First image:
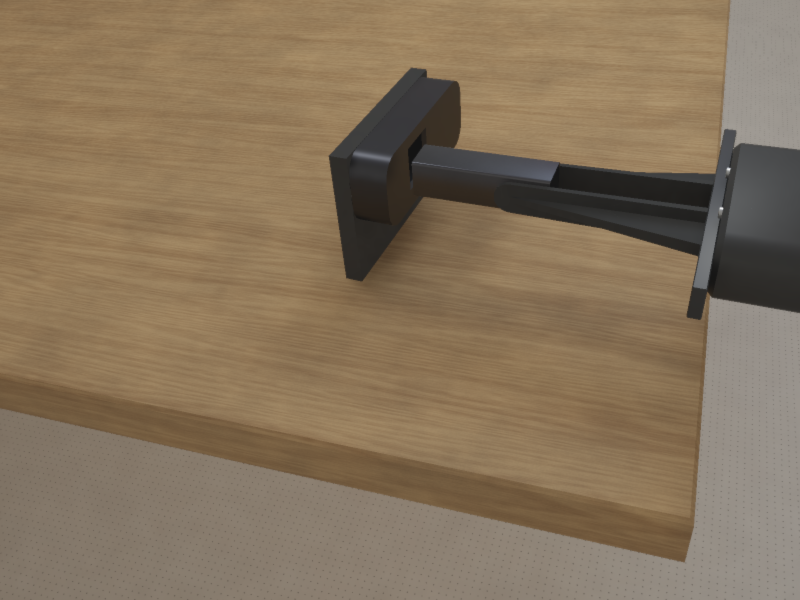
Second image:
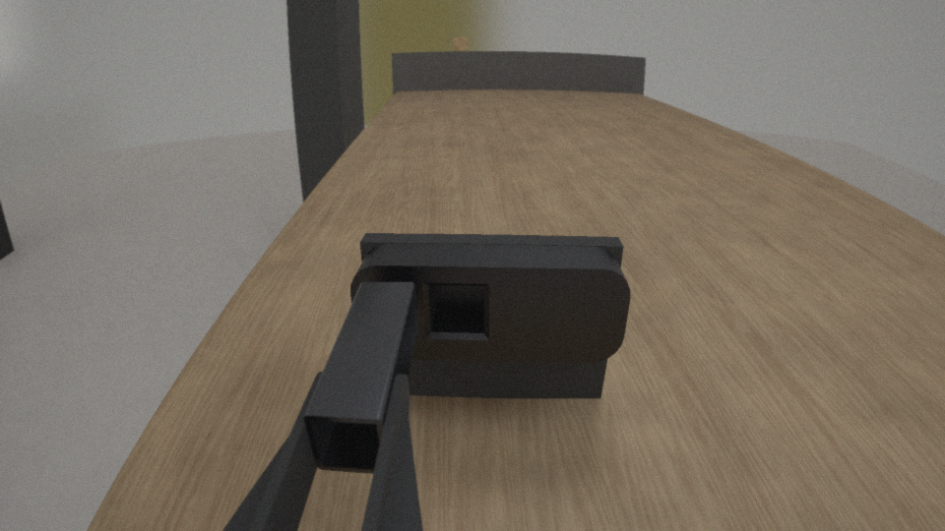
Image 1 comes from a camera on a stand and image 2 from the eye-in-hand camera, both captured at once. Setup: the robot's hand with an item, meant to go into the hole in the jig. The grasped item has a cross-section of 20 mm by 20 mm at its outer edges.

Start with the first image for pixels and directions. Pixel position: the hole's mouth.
(418, 158)

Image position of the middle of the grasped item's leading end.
(419, 169)

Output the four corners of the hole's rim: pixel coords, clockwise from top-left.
(424, 132), (426, 165), (411, 185), (409, 150)

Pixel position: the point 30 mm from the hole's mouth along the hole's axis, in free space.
(470, 166)

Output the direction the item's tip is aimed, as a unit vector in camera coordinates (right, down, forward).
[-0.92, -0.19, 0.33]

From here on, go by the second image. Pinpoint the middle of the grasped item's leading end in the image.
(389, 306)

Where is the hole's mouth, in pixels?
(456, 312)

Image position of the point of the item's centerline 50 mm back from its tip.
(362, 395)

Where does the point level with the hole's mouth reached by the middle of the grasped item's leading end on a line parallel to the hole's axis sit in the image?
(395, 292)

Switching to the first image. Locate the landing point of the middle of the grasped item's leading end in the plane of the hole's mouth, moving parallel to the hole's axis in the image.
(400, 166)

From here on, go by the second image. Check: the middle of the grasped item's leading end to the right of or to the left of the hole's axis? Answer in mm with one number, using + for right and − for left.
-24.6

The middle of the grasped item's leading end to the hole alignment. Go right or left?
Right

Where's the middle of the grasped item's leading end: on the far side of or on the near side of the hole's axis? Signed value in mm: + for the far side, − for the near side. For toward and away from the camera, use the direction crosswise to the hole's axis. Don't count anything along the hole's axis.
-1.6

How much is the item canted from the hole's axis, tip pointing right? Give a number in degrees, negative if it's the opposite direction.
-2.0

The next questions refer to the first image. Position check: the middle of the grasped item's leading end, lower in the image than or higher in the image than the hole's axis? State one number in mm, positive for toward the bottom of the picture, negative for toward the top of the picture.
5.7

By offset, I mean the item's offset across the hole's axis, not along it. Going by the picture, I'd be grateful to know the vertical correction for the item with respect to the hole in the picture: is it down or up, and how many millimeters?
Up, 5.7 mm

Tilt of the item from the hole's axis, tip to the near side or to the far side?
Near side

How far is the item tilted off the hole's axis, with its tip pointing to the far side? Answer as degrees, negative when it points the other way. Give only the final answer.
-1.8
